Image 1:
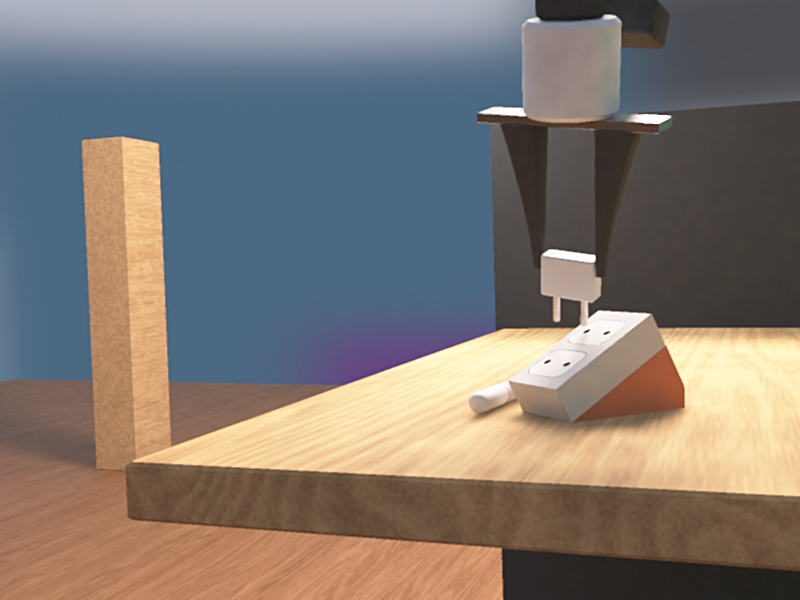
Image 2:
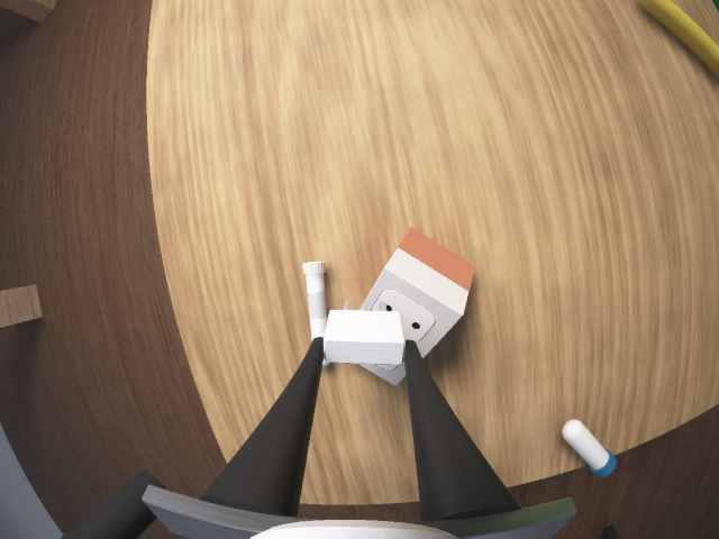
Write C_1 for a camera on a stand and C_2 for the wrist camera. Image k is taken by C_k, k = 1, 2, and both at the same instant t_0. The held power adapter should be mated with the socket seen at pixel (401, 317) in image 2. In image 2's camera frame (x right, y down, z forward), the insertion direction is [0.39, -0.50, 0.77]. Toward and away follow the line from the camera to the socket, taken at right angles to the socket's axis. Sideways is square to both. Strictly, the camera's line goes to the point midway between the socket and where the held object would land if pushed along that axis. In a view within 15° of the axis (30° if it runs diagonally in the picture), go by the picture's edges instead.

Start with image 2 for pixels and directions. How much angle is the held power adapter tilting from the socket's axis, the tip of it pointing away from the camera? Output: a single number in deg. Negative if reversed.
18
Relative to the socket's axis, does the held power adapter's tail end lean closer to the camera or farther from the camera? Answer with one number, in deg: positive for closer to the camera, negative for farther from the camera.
18
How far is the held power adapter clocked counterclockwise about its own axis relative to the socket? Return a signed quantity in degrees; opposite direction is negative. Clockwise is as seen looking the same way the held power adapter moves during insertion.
24
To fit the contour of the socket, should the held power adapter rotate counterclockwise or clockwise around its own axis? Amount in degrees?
clockwise, 24°
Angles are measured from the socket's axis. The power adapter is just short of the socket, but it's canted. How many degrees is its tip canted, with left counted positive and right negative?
+16°
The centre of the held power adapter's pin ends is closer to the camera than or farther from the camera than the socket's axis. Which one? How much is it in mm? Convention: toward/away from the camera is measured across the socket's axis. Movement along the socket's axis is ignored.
closer, 0.4 mm
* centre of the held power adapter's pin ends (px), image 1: (570, 323)
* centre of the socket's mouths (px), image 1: (596, 332)
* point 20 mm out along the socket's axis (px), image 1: (583, 304)
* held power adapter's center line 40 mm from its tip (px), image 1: (570, 263)
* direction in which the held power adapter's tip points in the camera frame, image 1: [0.06, 0.93, 0.36]
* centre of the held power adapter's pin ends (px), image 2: (365, 304)
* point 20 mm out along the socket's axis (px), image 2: (390, 340)
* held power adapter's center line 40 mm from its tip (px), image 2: (364, 345)
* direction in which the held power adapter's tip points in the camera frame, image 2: [0.03, -0.38, 0.92]
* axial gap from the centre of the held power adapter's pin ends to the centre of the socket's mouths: 5.8 mm
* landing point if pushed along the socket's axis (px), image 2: (369, 298)
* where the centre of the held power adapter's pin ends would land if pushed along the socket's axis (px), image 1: (573, 330)
